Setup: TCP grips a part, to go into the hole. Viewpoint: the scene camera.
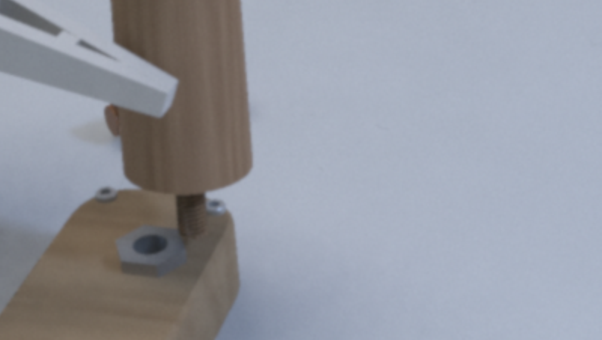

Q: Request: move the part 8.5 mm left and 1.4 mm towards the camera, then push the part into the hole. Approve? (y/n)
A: No. Tilt the part's rear end 2 deg left and 6 deg towards the camera, pivoting on its tip. Then make that move, and guide it straight in.
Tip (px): (193, 232)
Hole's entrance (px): (150, 244)
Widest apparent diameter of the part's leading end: 30 px
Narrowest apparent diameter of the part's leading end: 14 px
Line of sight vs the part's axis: 62 deg
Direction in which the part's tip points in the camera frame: [0.02, 0.85, 0.52]
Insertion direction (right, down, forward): [0.04, 0.79, 0.61]
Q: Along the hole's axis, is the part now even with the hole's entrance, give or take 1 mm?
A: Yes
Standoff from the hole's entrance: 0.7 mm
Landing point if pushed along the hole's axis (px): (193, 235)
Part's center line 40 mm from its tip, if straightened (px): (171, 44)
